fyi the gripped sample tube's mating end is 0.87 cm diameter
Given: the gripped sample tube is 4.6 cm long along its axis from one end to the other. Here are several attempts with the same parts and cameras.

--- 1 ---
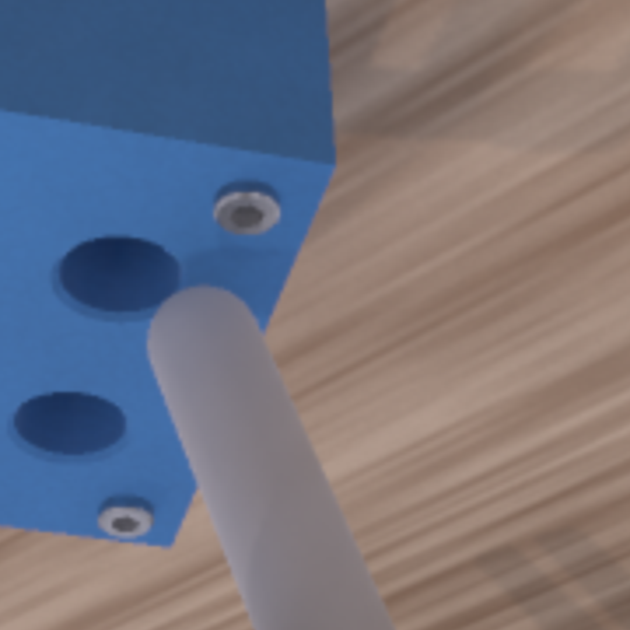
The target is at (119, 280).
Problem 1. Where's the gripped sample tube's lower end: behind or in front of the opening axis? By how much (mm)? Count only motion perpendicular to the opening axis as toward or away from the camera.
0.5 mm in front
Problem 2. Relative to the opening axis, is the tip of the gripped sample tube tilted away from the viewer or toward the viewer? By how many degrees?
3° away
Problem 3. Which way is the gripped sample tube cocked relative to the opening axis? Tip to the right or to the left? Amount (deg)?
19° left
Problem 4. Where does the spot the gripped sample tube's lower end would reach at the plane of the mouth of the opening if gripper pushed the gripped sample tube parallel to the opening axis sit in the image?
(187, 278)

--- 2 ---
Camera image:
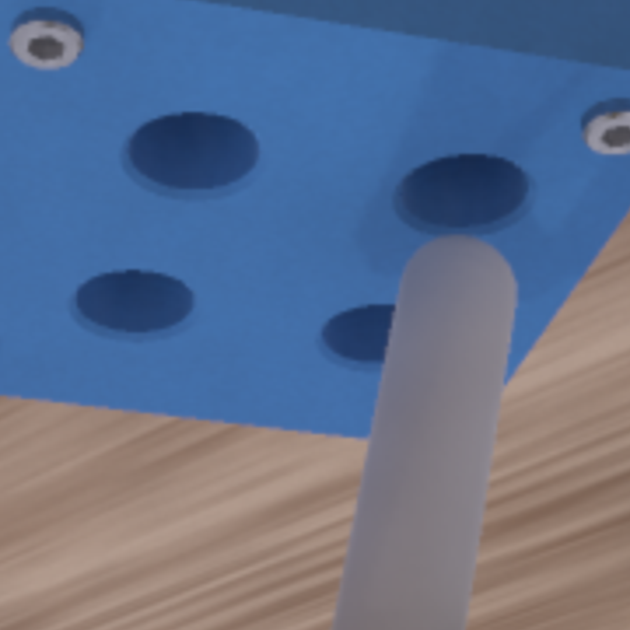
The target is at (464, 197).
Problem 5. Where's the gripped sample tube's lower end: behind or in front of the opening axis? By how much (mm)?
2.8 mm behind
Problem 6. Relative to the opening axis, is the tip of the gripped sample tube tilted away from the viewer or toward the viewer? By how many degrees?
1° toward
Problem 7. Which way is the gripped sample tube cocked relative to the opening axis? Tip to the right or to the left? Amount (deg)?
14° right
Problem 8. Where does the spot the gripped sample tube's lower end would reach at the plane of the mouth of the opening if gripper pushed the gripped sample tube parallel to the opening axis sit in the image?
(463, 218)

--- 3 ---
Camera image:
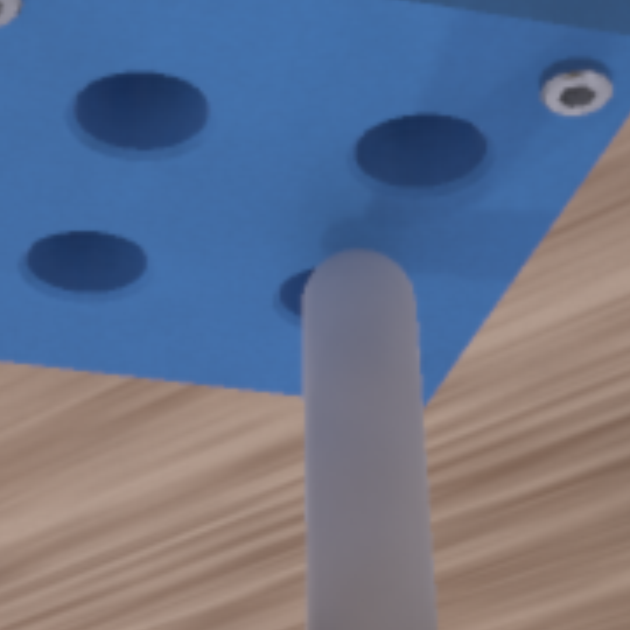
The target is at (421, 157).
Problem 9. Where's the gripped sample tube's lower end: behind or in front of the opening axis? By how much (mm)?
11.0 mm behind
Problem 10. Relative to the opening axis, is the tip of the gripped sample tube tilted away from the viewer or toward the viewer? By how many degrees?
5° away
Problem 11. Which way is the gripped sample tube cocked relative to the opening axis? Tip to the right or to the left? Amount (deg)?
1° right
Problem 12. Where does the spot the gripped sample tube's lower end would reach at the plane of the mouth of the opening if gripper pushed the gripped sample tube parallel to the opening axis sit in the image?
(356, 241)

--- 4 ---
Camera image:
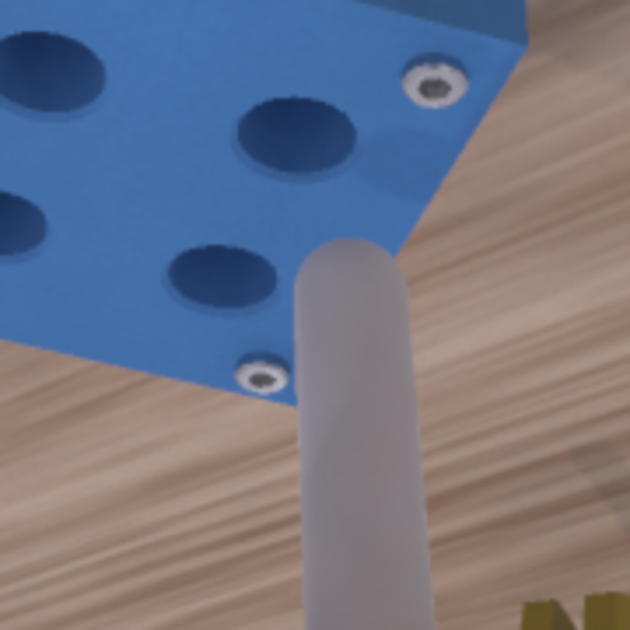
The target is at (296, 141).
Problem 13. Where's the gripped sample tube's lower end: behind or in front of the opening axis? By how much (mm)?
0.2 mm behind
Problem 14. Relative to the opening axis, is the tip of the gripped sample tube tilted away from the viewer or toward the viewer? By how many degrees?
3° toward
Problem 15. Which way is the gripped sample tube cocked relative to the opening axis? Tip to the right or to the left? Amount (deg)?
4° left
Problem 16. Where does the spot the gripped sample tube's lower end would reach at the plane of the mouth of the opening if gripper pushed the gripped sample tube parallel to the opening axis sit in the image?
(351, 146)

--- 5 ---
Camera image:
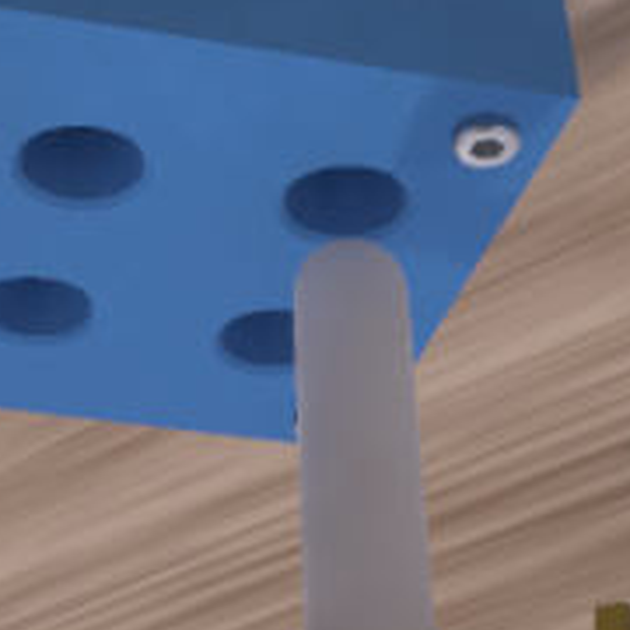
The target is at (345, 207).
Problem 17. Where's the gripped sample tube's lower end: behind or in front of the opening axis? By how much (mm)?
0.0 mm
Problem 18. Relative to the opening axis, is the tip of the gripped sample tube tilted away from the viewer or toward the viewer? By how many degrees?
0°
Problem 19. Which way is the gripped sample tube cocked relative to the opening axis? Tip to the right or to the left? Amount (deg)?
0°
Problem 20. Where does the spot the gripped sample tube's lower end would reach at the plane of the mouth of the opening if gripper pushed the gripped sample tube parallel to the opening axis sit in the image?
(345, 207)

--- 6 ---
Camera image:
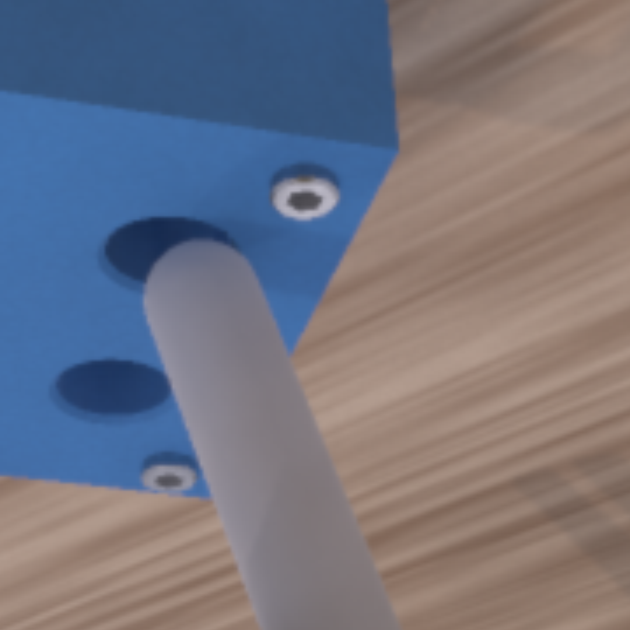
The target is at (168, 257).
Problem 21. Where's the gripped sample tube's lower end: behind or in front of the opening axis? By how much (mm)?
1.7 mm in front
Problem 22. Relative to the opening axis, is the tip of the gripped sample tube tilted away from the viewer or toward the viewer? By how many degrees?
5° toward
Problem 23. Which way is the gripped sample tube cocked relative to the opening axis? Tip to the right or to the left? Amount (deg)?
20° left
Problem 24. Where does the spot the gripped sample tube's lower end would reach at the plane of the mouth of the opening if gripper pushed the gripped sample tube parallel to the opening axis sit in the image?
(183, 245)

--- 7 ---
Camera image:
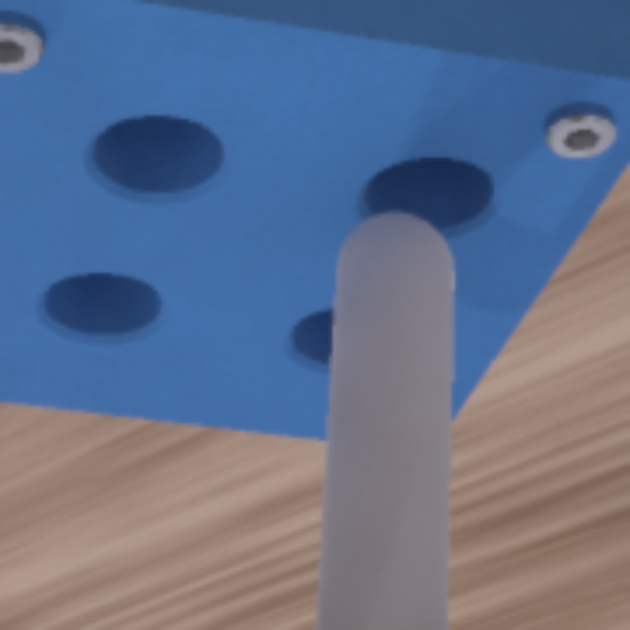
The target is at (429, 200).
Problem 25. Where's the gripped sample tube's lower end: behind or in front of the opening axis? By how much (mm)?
0.3 mm in front
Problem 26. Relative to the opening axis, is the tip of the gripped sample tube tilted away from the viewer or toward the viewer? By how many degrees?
7° toward
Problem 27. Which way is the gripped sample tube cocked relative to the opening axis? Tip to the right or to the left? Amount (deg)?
6° right
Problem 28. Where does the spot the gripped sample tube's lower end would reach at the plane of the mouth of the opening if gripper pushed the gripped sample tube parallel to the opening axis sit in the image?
(395, 200)

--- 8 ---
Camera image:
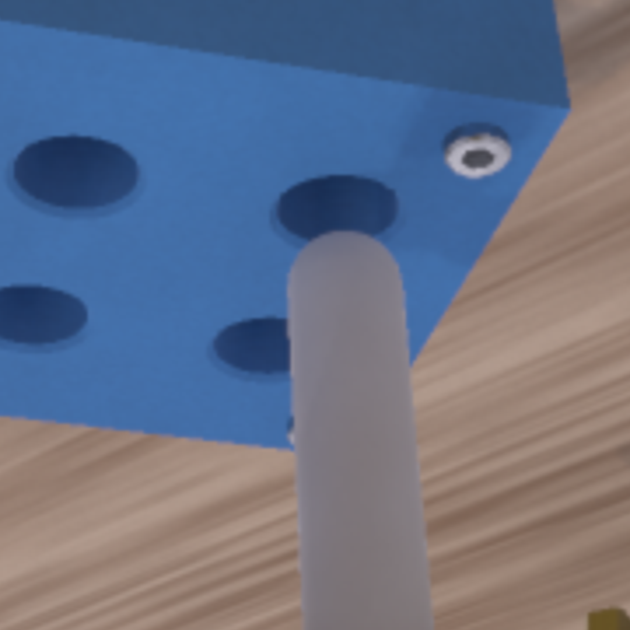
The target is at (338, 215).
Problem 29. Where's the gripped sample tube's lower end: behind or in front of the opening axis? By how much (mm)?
2.5 mm in front
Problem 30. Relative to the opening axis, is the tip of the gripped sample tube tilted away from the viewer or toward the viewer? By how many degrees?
2° toward
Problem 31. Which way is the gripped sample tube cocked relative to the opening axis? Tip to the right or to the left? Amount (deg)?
1° left
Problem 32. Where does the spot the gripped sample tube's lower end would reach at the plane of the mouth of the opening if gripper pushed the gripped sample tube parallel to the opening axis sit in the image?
(339, 197)
